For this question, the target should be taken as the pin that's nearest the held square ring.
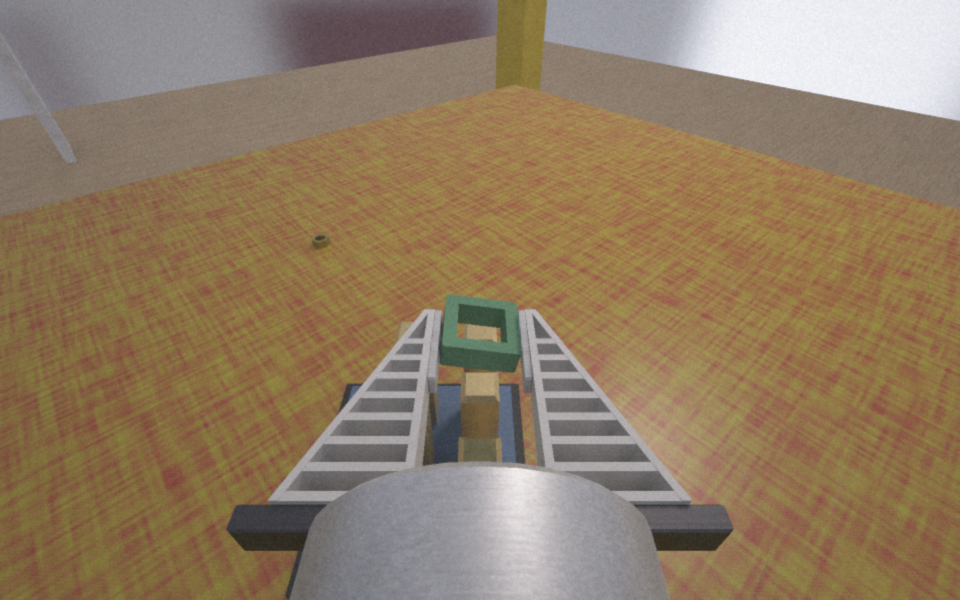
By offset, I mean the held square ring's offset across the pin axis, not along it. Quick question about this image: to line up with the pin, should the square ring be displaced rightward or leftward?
It should be displaced rightward.

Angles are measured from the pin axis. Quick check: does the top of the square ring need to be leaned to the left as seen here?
Yes.

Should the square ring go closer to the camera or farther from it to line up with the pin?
Farther
